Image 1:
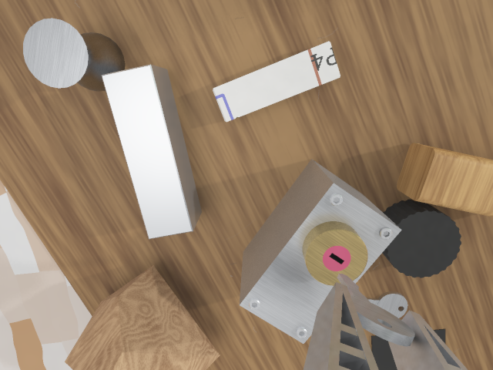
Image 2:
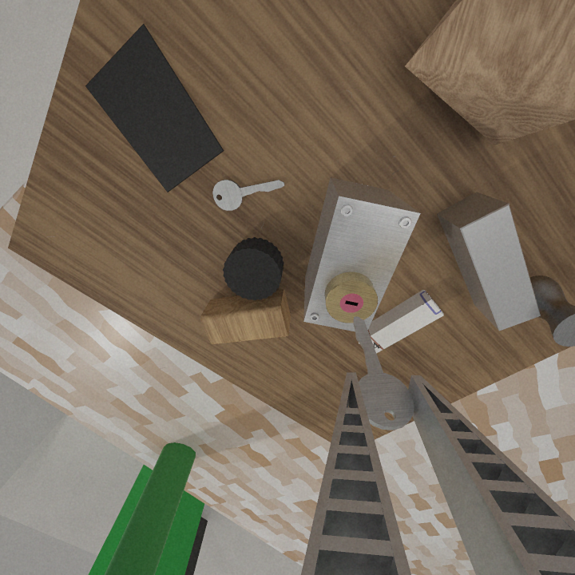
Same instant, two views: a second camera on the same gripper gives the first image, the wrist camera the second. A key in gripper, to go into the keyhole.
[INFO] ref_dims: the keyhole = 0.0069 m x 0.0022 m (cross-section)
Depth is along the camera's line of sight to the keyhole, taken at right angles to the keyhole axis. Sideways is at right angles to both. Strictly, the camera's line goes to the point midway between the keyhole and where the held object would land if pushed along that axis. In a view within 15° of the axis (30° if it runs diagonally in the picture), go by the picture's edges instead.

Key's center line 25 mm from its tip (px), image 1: (360, 298)
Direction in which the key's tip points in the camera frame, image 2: [-0.06, -0.67, 0.74]

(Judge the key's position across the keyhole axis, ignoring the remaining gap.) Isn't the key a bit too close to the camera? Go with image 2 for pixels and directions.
Yes

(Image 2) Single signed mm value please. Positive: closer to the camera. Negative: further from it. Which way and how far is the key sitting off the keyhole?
0.9
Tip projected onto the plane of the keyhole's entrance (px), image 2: (351, 301)
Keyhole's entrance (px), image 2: (351, 303)
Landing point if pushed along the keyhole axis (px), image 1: (335, 260)
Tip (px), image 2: (355, 317)
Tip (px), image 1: (343, 276)
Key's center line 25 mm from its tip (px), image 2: (370, 362)
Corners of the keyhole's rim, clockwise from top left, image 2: (345, 300), (358, 302), (357, 306), (344, 303)
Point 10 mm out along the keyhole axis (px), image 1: (342, 269)
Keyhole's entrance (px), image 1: (336, 258)
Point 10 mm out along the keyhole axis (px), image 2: (354, 314)

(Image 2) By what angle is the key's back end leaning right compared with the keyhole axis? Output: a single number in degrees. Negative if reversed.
+4

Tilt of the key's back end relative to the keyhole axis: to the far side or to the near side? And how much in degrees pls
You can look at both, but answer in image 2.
13 deg to the far side

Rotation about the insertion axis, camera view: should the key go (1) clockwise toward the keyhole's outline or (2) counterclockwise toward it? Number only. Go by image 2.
1

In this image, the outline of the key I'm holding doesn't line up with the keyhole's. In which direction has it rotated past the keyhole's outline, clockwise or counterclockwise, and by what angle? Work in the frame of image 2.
Counterclockwise, 12°.
